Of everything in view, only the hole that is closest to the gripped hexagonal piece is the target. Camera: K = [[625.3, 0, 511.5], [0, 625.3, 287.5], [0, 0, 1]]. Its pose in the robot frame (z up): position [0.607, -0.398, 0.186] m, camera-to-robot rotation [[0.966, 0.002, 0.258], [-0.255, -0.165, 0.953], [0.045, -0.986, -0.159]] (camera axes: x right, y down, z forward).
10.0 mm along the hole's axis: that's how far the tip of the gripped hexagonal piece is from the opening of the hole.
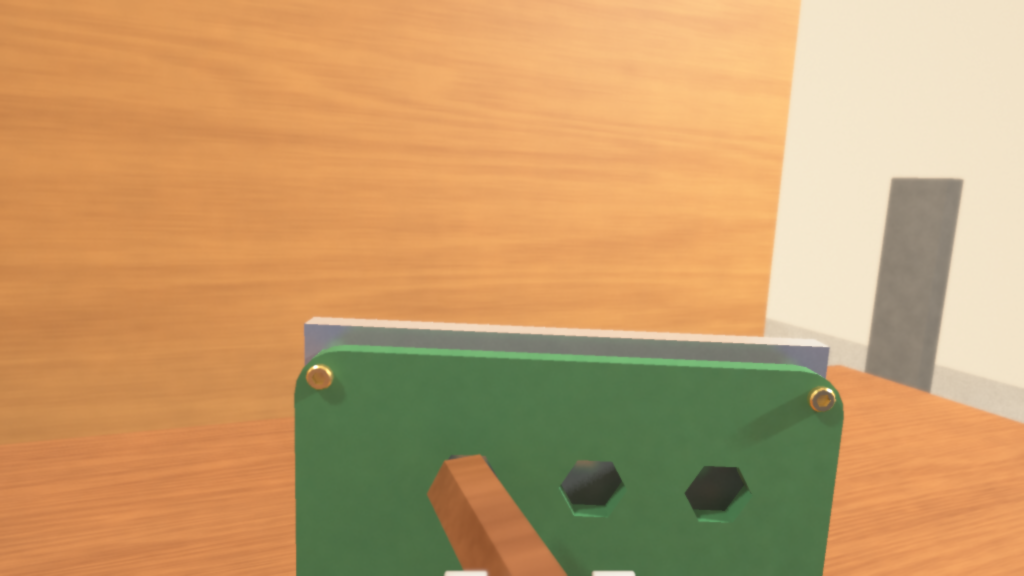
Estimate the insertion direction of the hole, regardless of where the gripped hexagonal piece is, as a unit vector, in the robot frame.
[0.26, 0.97, 0.00]
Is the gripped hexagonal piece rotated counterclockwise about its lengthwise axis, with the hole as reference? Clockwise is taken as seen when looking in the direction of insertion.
Yes
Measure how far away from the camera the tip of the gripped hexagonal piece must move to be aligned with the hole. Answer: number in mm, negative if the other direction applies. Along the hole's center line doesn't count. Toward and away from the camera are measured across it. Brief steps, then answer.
Tip at (462, 486), hole at (467, 483)
Gap along the axis ≈ 10.0 mm
Pushed straight in, it lands at (466, 464)
Its miss has a component of 19.0 px toward the camera
Scale that way ≈ 4.5 px/mm
Offset = 19.0 / 4.5 = 4.2 mm
=> 4.2
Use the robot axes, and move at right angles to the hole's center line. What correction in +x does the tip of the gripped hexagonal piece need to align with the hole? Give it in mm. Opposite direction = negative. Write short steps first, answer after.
Move right ≈ 0.8 mm, along [0.96, -0.26, -0.12]
Move away from the camera ≈ 4.2 mm, along [-0.12, 0.03, -0.99]
x: 0.8 × 0.96 + 4.2 × -0.12 = 0.3 mm
=> 0.3
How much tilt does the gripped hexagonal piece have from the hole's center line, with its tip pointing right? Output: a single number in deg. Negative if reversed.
-22
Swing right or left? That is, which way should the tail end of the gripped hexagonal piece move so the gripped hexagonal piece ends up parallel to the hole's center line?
Left
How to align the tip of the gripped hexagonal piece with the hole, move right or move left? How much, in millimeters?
Right, 0.8 mm
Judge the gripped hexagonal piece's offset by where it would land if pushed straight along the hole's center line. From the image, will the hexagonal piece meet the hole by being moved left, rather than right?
No
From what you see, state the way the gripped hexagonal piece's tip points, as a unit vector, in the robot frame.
[-0.12, 0.99, 0.04]
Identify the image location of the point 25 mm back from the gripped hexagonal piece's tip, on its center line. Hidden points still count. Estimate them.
(509, 565)
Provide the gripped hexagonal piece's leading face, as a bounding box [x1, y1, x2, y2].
[429, 455, 495, 518]
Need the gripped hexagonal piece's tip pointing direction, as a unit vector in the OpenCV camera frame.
[-0.36, -0.20, 0.91]
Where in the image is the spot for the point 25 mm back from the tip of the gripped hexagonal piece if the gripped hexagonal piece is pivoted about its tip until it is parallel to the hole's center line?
(449, 564)
